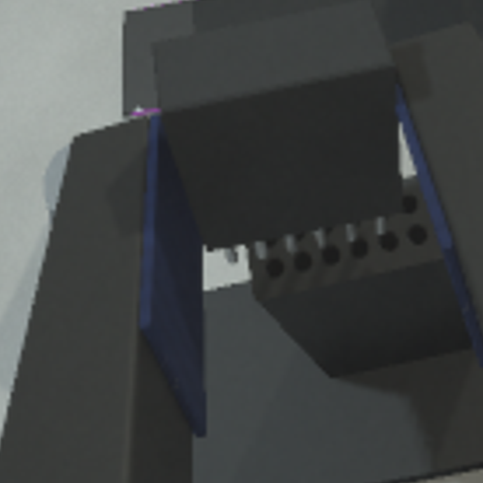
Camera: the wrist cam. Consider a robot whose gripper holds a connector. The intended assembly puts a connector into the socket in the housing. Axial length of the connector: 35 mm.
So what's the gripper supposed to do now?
Tilt the connector's tail end 7° to the left and 9° toward the bottom of the picture, pivoting on its tip. Move the connector 3.8 mm to the right. Then push it straight in.
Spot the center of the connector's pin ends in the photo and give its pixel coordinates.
[303, 229]
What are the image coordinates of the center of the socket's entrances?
[341, 236]
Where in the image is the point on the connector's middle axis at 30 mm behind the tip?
[274, 80]
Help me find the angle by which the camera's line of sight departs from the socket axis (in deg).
19°
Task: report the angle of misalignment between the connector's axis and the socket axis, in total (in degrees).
11°
